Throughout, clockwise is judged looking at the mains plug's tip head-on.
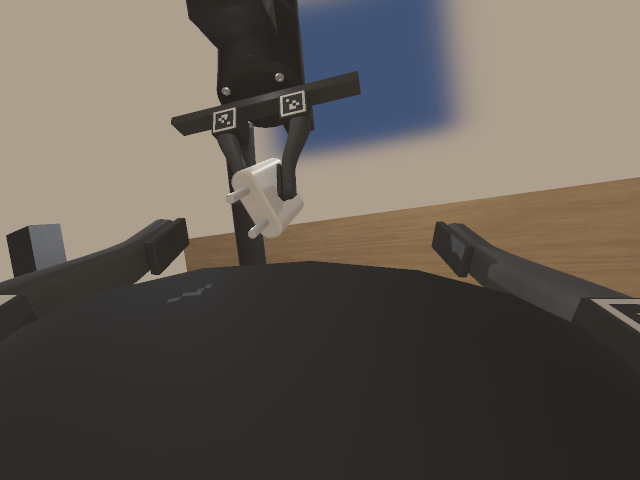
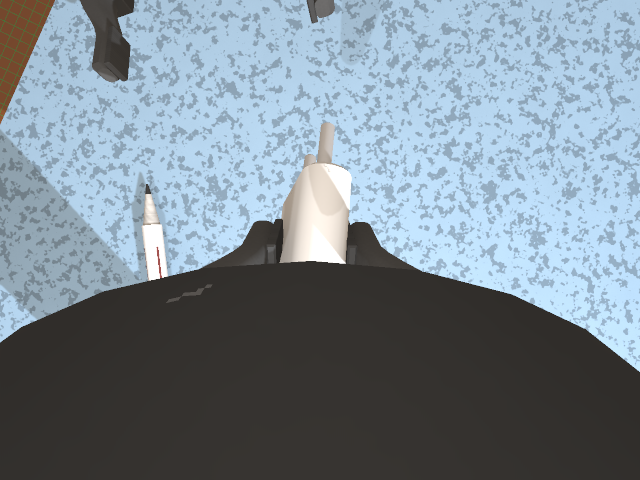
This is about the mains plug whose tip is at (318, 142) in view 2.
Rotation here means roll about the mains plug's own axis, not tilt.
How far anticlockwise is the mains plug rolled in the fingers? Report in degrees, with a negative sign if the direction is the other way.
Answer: 17
